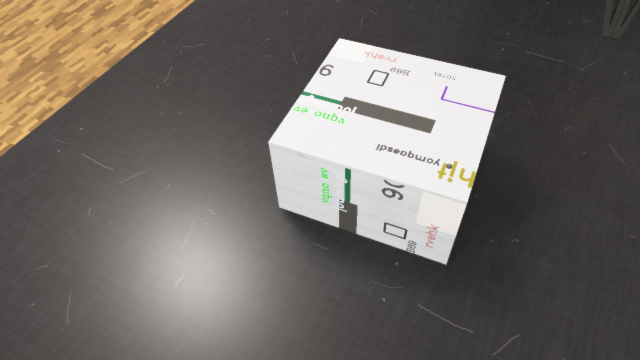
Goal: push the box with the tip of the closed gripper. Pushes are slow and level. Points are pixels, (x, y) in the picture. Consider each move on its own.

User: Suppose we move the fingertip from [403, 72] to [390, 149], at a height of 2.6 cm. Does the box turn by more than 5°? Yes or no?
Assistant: No

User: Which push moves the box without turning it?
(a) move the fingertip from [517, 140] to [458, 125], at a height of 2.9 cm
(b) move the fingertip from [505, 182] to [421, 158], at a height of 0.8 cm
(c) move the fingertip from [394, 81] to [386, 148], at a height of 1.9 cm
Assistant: (c)

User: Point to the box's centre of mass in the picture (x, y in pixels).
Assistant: [389, 143]

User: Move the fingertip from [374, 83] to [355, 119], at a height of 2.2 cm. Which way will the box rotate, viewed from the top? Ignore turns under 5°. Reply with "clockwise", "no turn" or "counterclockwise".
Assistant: counterclockwise

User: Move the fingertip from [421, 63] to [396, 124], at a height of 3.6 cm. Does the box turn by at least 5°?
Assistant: No.
